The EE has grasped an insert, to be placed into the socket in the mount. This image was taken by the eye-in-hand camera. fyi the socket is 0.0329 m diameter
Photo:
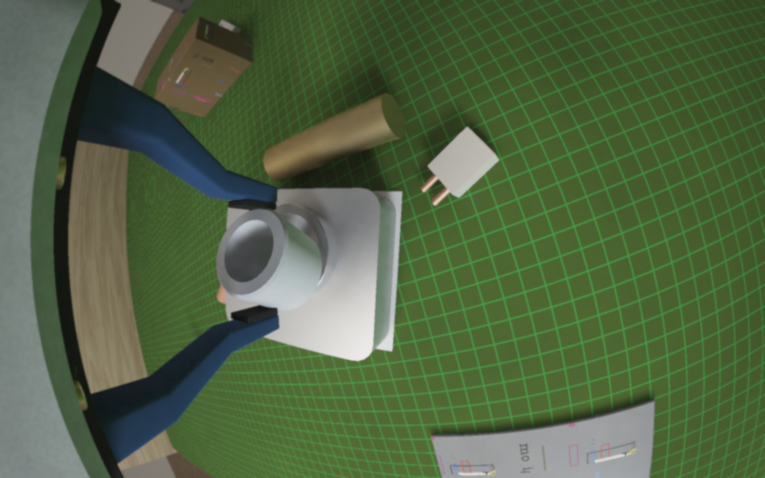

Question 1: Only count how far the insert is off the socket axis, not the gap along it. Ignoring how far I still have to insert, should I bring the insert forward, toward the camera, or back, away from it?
I should bring it back.
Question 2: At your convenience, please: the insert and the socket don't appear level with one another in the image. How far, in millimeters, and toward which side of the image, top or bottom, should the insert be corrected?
Toward the top, 8 mm
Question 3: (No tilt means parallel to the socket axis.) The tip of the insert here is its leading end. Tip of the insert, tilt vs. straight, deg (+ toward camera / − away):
-3.6°
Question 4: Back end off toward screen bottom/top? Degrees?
Toward screen top, 20.5°
